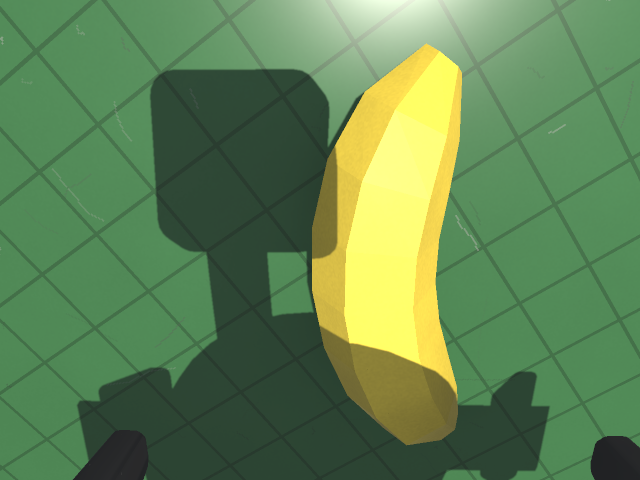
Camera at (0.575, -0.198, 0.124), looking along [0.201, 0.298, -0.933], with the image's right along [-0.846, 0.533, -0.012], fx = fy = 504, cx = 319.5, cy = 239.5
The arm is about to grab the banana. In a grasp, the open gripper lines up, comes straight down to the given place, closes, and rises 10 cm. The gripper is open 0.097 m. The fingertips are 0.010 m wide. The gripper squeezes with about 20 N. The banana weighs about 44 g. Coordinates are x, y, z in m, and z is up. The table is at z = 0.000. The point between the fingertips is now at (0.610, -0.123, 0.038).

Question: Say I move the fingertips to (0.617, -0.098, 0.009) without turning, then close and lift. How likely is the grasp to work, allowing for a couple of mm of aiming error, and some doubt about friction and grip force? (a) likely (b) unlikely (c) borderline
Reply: b

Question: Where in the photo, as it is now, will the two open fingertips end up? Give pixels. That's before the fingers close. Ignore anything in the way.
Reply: (218, 442) and (555, 446)
